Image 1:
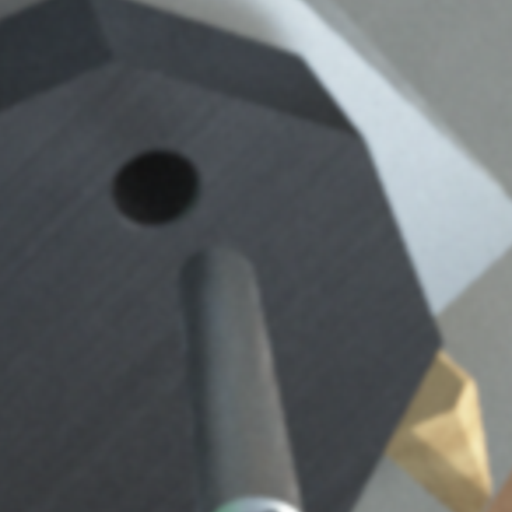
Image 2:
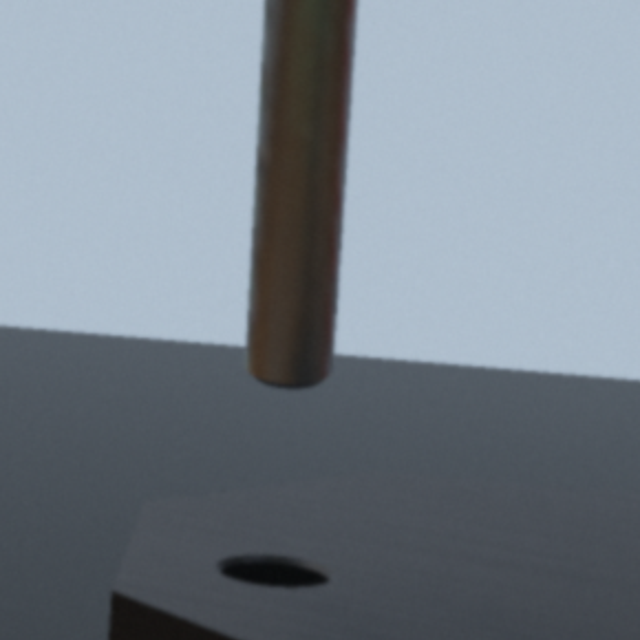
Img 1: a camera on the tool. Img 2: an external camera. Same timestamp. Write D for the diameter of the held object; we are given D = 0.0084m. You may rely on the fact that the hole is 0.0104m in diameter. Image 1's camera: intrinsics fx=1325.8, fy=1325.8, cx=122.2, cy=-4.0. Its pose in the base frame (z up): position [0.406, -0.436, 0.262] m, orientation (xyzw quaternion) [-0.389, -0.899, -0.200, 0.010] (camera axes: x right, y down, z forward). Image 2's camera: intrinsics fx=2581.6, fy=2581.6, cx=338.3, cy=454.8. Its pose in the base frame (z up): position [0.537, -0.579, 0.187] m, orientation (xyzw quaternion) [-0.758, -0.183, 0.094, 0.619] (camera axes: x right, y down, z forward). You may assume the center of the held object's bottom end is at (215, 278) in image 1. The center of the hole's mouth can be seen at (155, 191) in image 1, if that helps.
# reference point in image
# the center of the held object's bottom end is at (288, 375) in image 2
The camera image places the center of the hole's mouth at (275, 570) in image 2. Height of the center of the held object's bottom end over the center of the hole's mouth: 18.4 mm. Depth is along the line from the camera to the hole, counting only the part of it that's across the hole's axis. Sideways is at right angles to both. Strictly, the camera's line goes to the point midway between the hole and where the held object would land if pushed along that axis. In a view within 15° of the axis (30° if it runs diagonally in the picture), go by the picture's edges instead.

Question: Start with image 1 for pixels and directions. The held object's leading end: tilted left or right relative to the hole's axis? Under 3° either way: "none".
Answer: right
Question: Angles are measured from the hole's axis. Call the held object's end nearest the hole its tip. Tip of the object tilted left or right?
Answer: Right
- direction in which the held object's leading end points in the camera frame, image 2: [-0.06, 0.91, 0.40]
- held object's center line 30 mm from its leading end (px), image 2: (307, 69)
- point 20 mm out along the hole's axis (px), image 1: (192, 281)
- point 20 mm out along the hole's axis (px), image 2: (291, 366)
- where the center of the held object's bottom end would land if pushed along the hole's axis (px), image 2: (273, 562)
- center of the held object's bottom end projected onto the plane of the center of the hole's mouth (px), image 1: (179, 195)
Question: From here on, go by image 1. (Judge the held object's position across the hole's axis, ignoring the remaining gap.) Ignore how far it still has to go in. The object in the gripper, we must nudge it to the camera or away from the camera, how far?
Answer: To the camera, 1.9 mm.
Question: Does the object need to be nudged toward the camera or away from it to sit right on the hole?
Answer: Toward it
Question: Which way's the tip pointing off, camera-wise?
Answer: Away from the camera.
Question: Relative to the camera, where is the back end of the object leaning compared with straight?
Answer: Toward the camera
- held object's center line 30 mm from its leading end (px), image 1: (238, 440)
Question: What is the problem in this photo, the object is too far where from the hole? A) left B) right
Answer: B
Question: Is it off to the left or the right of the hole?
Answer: right
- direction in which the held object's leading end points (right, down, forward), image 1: [0.00, -0.27, 0.96]
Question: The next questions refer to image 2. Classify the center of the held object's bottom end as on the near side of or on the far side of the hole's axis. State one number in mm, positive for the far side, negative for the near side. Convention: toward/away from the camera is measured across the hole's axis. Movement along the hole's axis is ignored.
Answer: 3.2
